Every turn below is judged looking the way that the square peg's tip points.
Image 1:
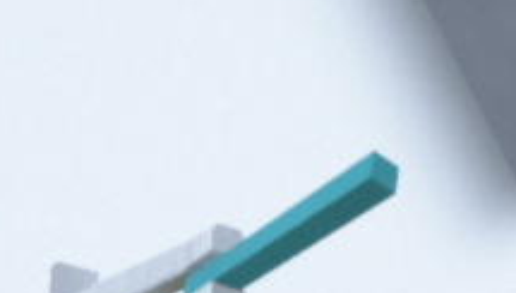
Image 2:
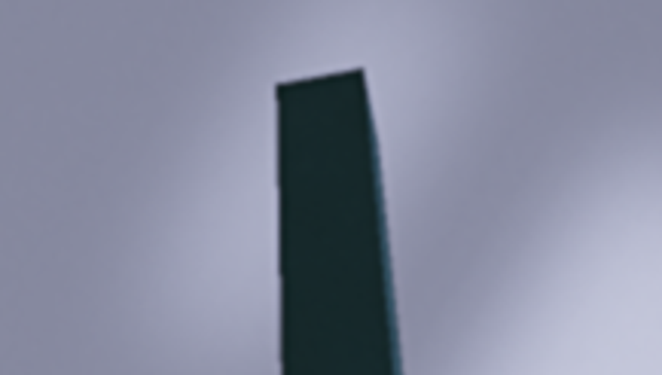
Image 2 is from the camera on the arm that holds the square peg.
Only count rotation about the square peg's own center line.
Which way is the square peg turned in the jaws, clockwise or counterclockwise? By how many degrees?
counterclockwise, 12°
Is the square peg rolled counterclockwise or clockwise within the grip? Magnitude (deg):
counterclockwise, 12°
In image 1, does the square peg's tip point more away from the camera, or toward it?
toward
